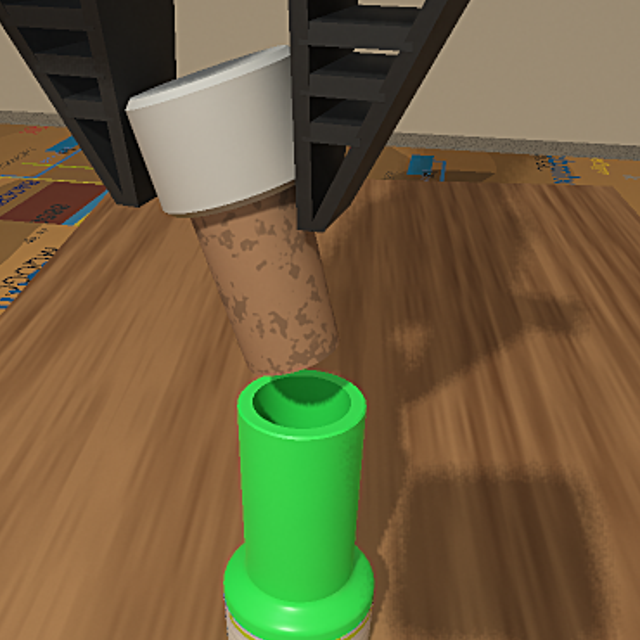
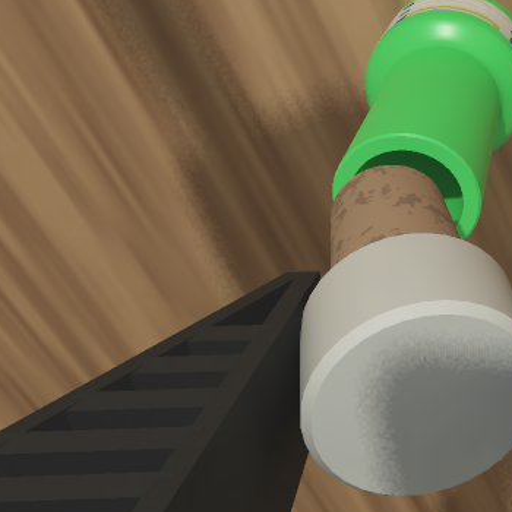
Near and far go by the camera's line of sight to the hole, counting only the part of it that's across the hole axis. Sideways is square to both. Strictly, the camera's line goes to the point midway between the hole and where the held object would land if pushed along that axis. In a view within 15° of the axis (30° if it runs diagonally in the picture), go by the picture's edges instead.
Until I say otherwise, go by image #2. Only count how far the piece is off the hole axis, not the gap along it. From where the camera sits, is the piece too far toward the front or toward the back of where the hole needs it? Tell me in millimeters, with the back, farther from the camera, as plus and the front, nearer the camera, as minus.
-4.3 mm

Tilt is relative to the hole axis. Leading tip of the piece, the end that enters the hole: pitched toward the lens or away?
Away

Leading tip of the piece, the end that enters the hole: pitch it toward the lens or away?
Toward the lens

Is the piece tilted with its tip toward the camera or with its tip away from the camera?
It's tilted 9° with its tip away from the camera.

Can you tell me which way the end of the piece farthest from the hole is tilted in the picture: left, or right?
Right

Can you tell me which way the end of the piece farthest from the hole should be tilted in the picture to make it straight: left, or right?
Left

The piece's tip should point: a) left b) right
b

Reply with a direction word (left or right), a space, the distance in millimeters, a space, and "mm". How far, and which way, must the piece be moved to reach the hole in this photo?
right 1.8 mm
